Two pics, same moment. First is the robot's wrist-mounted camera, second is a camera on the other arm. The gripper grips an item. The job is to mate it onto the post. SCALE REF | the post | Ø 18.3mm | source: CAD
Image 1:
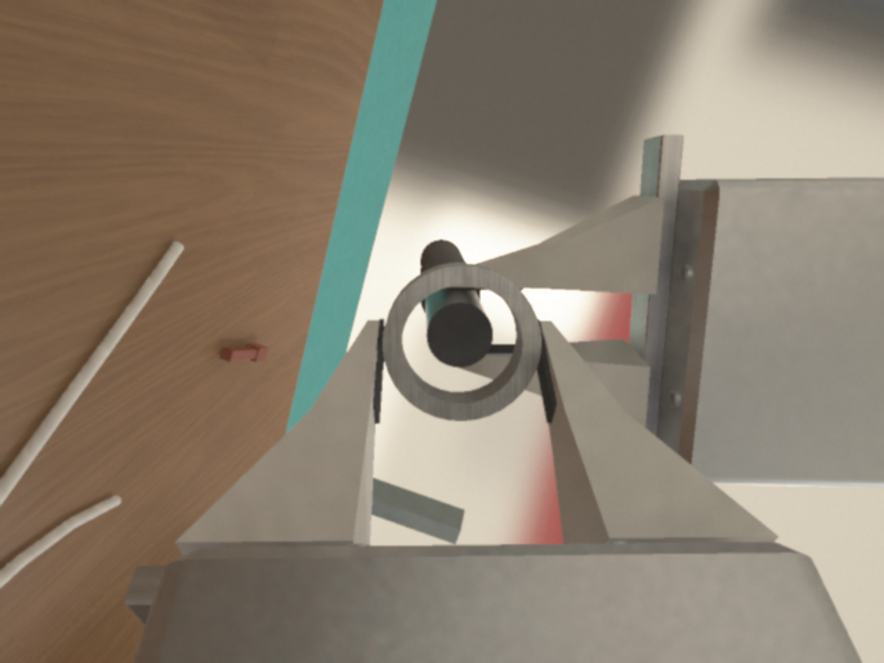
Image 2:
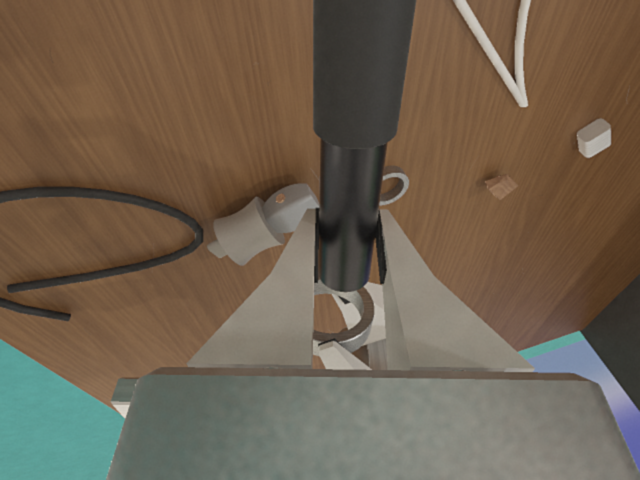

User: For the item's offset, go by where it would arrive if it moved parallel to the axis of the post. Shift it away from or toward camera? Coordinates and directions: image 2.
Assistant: Toward
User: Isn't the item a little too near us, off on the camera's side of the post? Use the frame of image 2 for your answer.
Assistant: No
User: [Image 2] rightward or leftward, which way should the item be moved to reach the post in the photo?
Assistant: rightward
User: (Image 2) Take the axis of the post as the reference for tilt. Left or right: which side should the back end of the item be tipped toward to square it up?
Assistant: Right
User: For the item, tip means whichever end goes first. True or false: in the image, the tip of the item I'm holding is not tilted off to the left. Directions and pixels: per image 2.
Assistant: True
